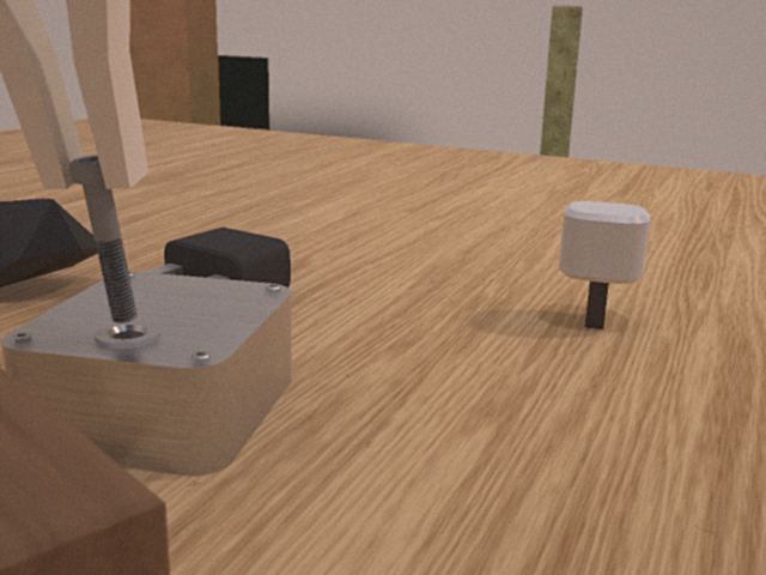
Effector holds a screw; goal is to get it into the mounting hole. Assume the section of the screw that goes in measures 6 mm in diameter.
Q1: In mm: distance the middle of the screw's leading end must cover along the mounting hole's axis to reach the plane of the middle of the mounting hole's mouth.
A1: 3.5 mm
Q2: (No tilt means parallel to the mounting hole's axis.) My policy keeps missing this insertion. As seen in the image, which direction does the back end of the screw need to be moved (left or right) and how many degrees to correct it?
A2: Right, 7 degrees
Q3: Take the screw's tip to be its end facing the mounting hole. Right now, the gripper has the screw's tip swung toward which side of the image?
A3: Right
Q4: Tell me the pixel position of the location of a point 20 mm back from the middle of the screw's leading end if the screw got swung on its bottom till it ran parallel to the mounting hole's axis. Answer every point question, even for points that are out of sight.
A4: (119, 233)
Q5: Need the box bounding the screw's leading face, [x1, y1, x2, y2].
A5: [112, 312, 137, 323]
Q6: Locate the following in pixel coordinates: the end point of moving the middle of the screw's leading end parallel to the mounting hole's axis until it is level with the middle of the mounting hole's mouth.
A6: (126, 332)
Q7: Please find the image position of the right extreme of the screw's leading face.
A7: (137, 315)
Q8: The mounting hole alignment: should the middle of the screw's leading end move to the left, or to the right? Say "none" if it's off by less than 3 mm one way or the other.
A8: none
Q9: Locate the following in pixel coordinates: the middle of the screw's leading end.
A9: (125, 318)
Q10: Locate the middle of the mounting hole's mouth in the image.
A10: (127, 331)
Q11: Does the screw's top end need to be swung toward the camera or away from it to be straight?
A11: The top end needs to be swung away from the camera.
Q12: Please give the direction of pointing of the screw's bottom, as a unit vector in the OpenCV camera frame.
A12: [0.07, 0.91, 0.40]
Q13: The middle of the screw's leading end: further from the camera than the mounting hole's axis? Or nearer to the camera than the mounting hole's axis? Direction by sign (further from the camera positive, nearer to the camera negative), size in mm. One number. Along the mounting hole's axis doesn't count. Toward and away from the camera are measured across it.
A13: -0.3
